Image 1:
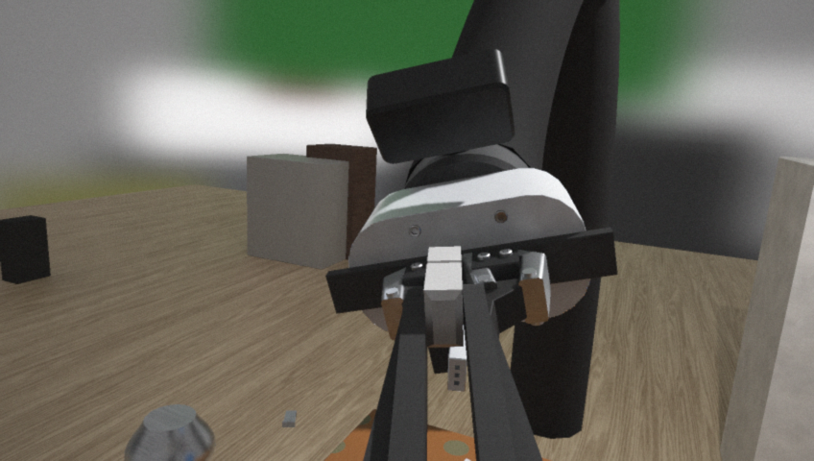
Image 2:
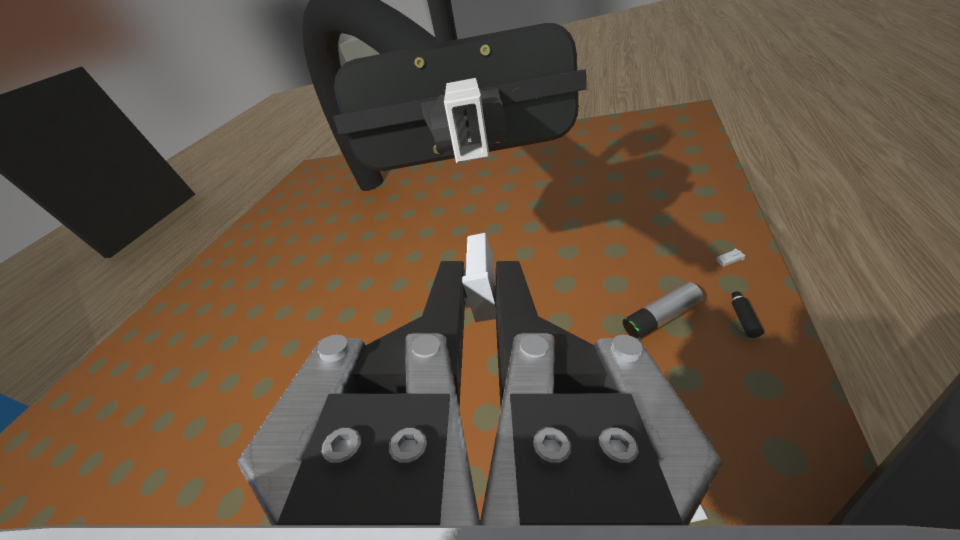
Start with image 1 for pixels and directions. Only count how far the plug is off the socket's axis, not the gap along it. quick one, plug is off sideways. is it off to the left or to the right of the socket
to the right

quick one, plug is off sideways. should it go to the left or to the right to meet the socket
to the left

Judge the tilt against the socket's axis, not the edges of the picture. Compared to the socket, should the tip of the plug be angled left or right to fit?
Right.

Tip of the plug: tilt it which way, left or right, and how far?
3° to the right

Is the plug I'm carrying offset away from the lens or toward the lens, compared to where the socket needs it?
It's offset away from the lens.

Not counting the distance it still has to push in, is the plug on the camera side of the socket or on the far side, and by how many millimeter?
On the far side, 30.9 mm.
